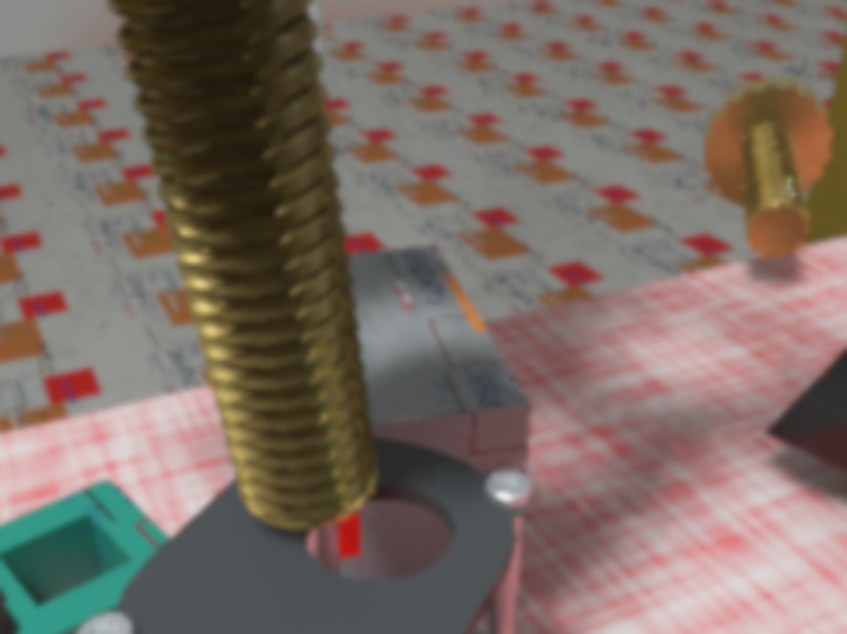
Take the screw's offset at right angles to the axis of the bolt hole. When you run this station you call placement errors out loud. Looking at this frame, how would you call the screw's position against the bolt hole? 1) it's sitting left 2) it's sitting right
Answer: 1
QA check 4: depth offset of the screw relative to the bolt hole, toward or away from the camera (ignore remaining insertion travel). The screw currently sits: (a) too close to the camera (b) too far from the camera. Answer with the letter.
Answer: b
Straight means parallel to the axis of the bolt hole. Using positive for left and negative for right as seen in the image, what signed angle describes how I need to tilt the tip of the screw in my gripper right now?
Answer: 4°
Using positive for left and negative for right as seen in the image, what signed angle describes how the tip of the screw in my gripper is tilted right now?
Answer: -4°
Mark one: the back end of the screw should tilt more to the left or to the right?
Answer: right
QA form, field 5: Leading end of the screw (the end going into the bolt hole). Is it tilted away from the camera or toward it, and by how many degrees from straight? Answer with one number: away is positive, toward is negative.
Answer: 7°
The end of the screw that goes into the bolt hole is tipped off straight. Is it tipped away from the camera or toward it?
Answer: away
